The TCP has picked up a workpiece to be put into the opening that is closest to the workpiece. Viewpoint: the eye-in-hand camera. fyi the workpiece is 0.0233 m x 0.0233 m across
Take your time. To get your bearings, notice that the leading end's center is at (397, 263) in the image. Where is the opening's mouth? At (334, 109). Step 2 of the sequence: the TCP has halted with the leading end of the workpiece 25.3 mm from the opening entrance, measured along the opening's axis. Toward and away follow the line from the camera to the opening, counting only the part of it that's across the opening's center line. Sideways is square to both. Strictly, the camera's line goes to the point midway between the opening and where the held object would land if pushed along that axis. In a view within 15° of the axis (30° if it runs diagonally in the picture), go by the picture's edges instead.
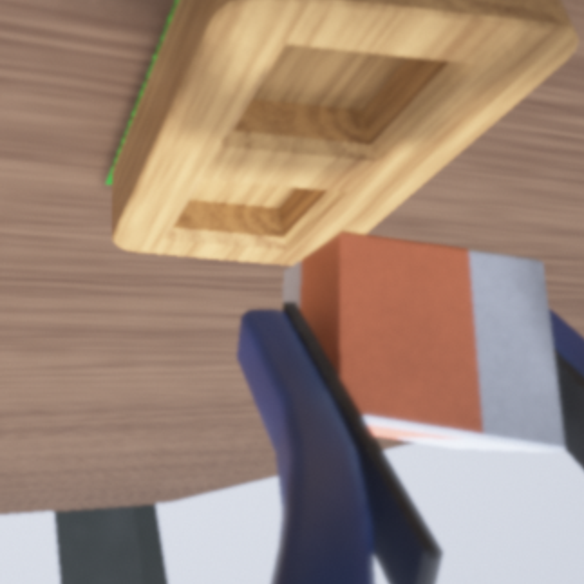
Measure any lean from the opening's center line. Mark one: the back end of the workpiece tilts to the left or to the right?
left
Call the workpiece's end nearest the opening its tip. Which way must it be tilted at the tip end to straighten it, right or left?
left
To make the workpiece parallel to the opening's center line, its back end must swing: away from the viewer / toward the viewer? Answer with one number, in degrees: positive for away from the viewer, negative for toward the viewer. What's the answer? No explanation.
-6
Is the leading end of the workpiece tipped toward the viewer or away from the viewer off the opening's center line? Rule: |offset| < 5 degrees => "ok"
toward
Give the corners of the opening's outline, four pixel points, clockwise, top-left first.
(288, 53), (455, 71), (373, 155), (232, 141)
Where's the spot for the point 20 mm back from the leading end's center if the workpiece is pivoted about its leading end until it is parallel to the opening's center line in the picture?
(434, 425)
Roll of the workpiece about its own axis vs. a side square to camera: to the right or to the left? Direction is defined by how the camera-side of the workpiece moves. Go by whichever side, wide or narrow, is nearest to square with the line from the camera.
right
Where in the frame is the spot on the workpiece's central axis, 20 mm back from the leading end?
(404, 426)
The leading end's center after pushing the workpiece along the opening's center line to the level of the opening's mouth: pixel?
(362, 104)
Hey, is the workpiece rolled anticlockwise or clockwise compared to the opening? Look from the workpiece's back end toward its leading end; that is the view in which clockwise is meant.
anticlockwise
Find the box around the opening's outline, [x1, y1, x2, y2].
[232, 53, 455, 155]
